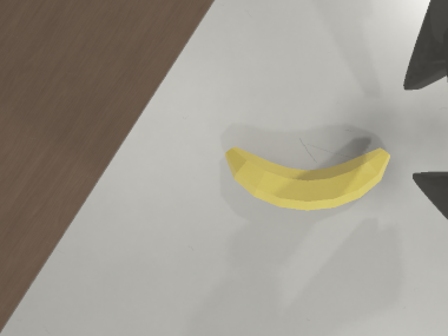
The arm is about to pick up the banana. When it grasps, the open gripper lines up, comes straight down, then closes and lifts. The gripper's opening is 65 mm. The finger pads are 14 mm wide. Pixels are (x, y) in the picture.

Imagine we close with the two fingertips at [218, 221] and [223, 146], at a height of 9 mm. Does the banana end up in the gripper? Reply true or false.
false
